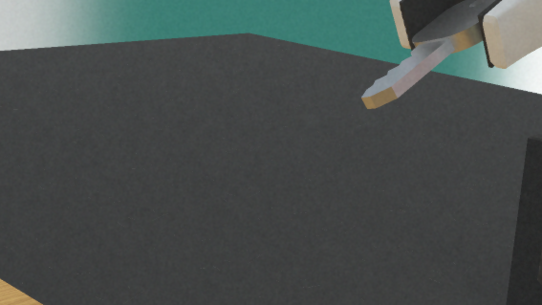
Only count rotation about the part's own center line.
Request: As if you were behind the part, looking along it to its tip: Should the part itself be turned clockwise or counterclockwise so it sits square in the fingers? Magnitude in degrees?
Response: counterclockwise, 19°
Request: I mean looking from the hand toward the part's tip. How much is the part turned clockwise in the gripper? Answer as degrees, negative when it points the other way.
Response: 19
